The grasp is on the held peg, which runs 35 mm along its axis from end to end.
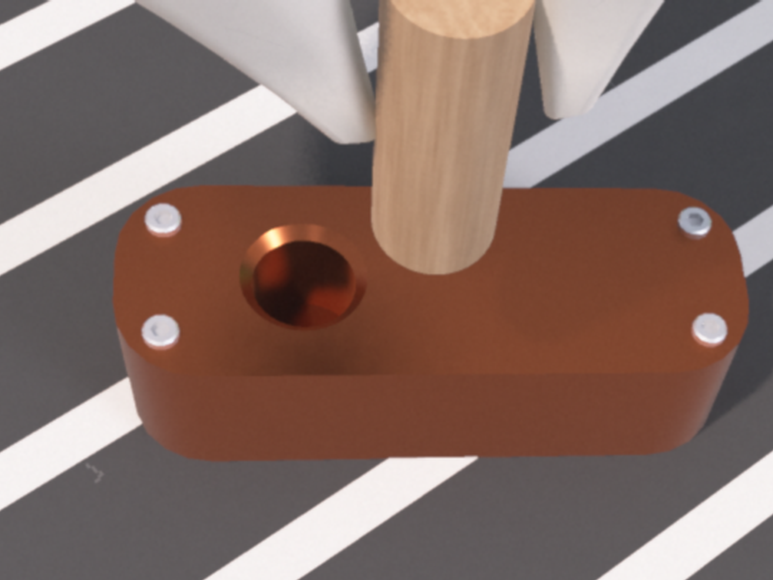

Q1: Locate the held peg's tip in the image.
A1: (433, 219)
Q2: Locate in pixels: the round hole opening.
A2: (303, 276)
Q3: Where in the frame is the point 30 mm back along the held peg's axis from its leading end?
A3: (455, 18)
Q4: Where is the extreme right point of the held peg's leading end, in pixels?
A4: (495, 222)
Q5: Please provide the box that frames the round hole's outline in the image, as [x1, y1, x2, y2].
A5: [251, 233, 355, 320]
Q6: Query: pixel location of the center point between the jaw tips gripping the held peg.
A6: (461, 112)
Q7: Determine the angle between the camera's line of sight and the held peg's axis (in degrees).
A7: 31°
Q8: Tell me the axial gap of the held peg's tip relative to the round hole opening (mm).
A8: 32 mm
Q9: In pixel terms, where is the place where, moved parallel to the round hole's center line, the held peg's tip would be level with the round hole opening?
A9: (418, 387)
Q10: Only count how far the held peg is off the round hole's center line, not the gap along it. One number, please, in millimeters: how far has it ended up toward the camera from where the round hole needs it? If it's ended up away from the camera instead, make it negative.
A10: +14 mm
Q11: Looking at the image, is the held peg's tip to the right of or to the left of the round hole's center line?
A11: right
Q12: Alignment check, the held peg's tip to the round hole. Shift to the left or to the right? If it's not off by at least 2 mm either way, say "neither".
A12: left
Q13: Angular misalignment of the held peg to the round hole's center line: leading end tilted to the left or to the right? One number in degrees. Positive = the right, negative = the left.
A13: 0
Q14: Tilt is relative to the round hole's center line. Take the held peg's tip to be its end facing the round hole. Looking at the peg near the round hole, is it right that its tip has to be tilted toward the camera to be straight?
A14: Yes
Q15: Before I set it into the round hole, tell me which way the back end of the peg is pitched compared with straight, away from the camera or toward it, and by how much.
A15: Toward the camera by 5°
